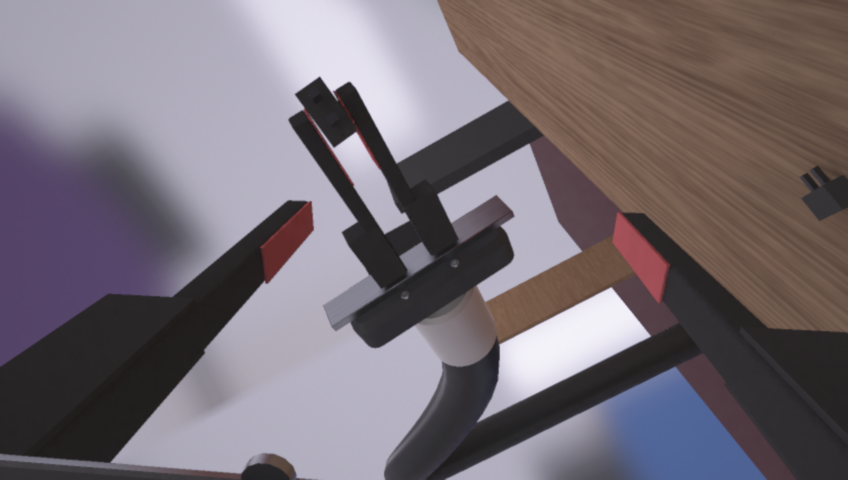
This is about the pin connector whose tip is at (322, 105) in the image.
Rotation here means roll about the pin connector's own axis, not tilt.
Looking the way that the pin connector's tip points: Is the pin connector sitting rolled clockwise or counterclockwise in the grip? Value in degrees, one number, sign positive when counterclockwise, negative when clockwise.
-4

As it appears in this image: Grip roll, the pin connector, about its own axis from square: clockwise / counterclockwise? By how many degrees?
counterclockwise, 4°
